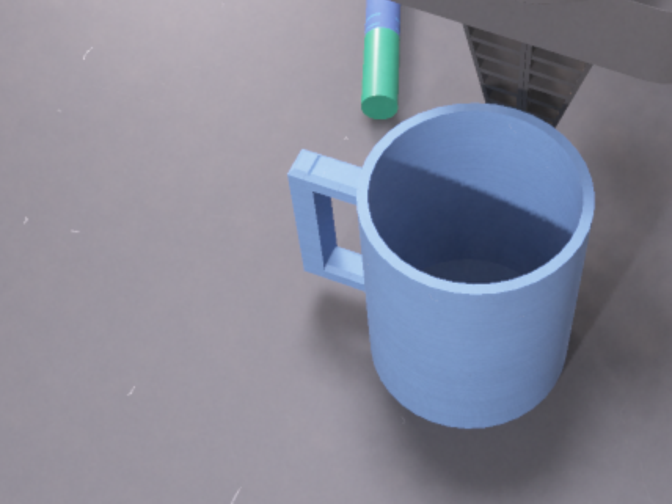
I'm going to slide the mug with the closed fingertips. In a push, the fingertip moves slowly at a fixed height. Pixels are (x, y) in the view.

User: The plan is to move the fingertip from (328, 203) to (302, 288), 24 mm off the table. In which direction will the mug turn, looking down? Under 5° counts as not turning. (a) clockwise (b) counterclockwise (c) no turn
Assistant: b
